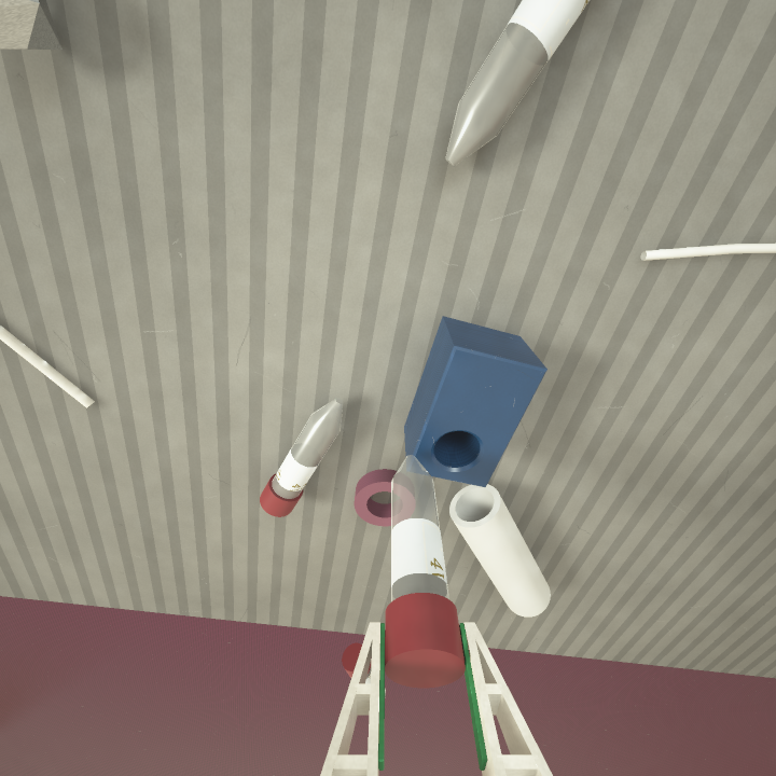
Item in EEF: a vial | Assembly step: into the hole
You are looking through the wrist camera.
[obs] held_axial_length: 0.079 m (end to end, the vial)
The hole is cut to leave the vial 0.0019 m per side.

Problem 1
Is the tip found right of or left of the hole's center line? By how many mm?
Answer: 20 mm left
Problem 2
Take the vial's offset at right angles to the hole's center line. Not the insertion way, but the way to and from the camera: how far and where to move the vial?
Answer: 4 mm farther from the camera
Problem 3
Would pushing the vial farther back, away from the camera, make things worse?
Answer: No
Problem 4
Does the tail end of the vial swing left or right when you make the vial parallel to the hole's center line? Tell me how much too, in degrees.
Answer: 0.5° right
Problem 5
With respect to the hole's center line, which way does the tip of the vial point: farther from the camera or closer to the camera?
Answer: closer
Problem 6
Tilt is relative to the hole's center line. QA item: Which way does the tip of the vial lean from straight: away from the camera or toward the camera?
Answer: The tip leans 1.6° toward the camera.
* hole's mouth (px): [457, 451]
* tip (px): [410, 458]
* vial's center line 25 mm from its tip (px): [413, 503]
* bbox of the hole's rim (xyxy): [434, 433, 480, 469]
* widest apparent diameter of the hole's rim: 47 px
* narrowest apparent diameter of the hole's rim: 36 px
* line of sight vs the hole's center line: 39.7°
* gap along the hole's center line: 5 mm
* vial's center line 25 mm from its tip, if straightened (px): [414, 502]
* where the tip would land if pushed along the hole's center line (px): [410, 451]
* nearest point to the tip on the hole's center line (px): [459, 458]
